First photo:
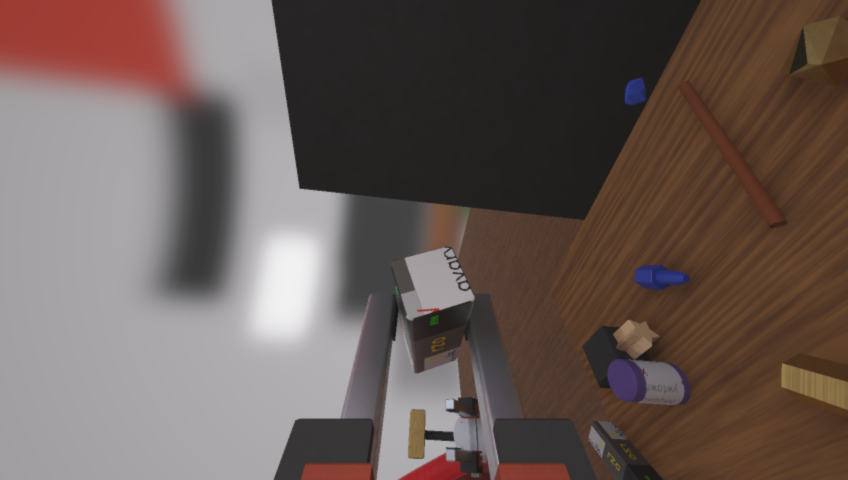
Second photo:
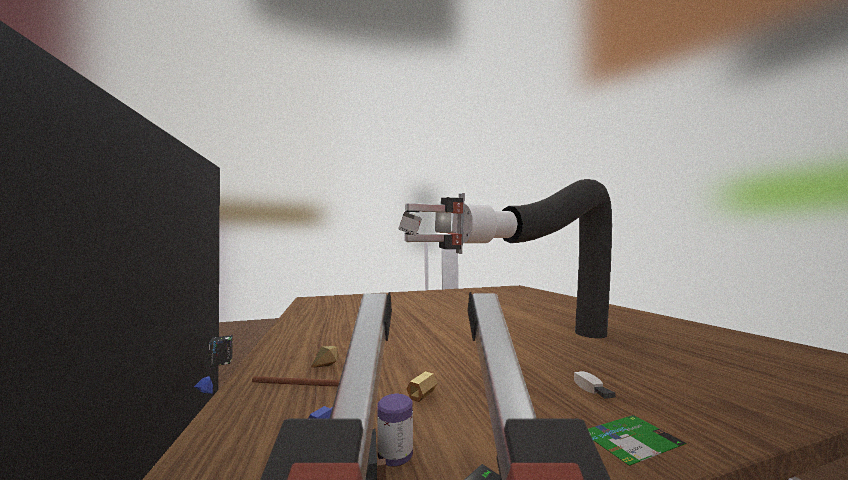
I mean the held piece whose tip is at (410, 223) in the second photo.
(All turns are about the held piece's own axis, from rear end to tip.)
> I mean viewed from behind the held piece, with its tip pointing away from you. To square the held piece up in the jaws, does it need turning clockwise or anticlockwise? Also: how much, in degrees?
clockwise, 18°
